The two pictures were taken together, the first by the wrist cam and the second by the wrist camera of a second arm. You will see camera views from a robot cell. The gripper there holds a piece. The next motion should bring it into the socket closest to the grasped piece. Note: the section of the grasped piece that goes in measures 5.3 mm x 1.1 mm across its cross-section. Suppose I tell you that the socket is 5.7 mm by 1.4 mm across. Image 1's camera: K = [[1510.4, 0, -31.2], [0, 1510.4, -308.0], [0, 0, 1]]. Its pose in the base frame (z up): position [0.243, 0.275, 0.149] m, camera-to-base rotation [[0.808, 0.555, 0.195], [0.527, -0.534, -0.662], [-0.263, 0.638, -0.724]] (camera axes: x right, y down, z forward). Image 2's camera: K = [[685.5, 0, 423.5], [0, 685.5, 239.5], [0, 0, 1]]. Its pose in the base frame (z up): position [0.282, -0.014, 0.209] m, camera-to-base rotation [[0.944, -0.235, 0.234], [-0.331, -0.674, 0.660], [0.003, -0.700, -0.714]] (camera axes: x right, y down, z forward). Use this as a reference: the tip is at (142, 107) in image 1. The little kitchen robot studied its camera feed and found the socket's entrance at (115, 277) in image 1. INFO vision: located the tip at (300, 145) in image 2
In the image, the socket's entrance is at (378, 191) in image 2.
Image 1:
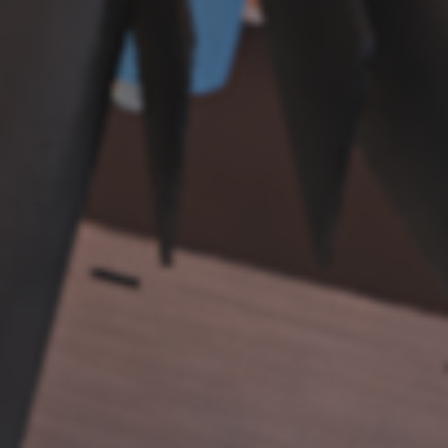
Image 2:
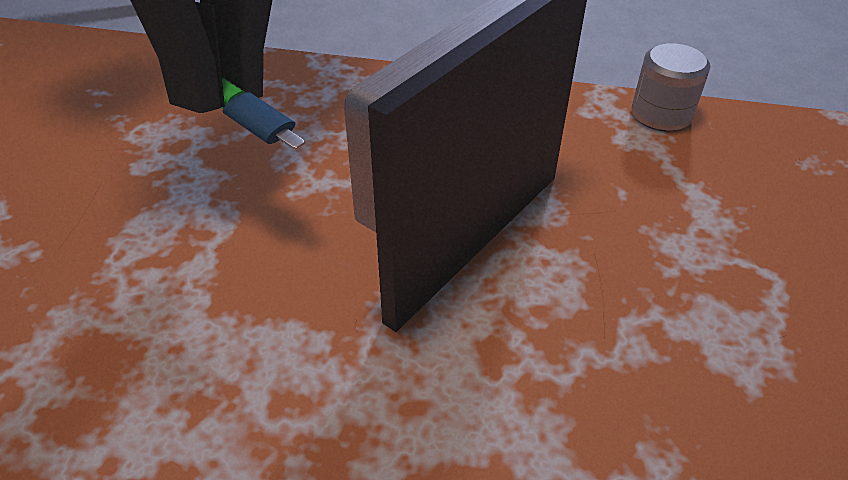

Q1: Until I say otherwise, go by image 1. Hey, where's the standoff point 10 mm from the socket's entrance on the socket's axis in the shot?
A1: (123, 230)
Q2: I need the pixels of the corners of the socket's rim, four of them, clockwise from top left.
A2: (91, 265), (141, 278), (139, 290), (88, 276)
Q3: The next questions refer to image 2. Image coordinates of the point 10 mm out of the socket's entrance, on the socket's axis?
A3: (354, 178)
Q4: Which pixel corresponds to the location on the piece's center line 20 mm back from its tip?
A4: (259, 117)
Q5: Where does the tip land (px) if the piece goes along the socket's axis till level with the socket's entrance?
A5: (377, 188)
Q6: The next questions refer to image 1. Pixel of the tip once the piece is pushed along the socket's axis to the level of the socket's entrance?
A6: (111, 287)
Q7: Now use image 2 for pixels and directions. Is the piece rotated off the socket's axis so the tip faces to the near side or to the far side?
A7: far side
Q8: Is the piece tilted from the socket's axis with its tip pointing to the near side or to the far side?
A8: far side
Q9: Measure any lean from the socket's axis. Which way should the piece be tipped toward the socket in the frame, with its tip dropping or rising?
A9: rising
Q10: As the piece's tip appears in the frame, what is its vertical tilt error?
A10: Tip tilted down
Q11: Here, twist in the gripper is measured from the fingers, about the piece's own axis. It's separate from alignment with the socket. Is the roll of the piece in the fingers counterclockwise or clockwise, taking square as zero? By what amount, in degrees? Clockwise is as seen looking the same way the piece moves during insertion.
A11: 15.6° clockwise
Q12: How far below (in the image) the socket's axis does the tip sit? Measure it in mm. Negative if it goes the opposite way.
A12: -1
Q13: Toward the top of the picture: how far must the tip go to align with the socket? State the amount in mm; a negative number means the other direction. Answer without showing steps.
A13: -1
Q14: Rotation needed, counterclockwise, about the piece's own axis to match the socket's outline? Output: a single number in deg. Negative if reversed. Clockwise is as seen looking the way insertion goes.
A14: 0.3
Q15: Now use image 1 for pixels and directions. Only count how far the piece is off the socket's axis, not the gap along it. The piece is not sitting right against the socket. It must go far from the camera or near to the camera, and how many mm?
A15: Far from the camera, by 1 mm.
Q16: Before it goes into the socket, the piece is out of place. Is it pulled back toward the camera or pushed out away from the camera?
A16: Pulled back
